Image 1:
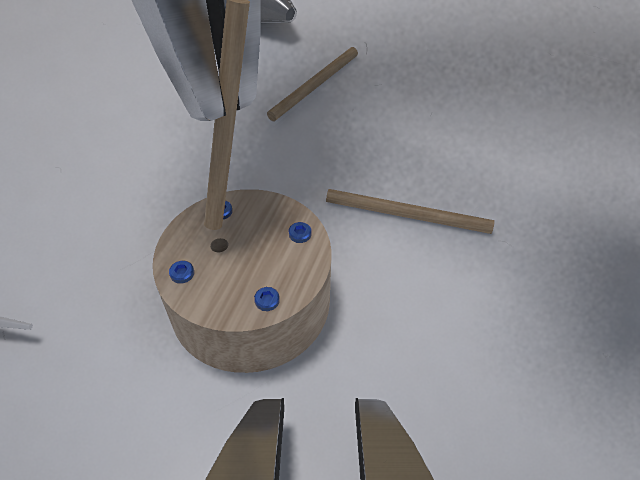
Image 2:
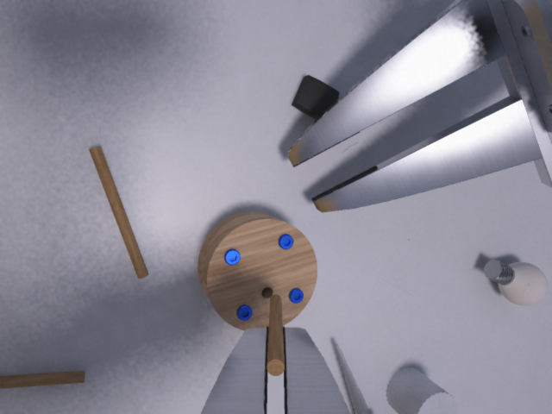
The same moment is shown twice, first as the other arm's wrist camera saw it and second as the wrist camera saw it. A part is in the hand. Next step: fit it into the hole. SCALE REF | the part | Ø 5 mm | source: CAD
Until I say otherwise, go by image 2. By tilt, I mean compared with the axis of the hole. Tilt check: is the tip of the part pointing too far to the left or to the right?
right
